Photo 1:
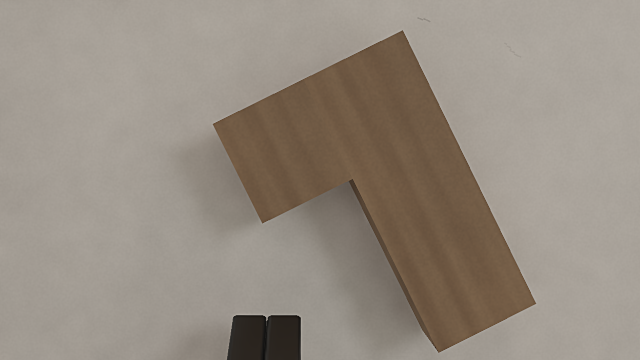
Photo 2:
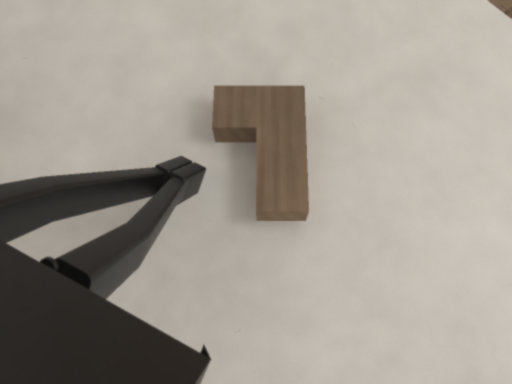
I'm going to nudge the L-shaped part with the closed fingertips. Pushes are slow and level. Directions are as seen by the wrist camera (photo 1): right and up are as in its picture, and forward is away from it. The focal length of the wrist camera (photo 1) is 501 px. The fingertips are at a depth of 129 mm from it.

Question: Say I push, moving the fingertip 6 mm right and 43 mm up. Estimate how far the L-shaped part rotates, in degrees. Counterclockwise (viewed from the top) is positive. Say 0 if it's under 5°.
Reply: -23

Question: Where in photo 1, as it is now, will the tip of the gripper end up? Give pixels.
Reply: (290, 166)

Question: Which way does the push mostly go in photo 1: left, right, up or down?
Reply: up

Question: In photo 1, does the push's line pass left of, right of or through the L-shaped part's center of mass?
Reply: Left of it
